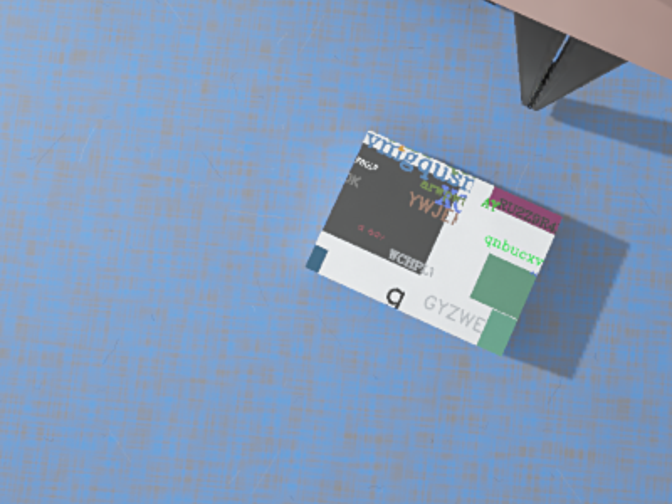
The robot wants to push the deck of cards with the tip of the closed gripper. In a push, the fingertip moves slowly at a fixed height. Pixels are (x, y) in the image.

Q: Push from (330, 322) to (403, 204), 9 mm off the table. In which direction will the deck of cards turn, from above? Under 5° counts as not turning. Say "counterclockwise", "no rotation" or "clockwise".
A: clockwise
